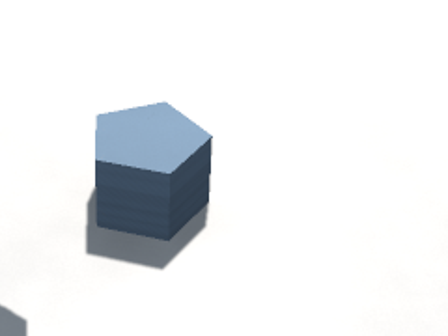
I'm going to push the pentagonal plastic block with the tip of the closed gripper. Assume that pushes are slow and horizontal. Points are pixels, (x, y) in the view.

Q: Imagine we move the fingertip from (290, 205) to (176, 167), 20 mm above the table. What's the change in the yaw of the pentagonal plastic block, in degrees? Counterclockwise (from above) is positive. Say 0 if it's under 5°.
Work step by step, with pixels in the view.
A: In the view, it goes mostly left.
The center of mass is at (147, 170). Projected to the push's height, it's at (147, 157).
The push's line passes through the center of mass.
Pushing left, through the center of mass, slides it with almost no turn.
Answer: 0
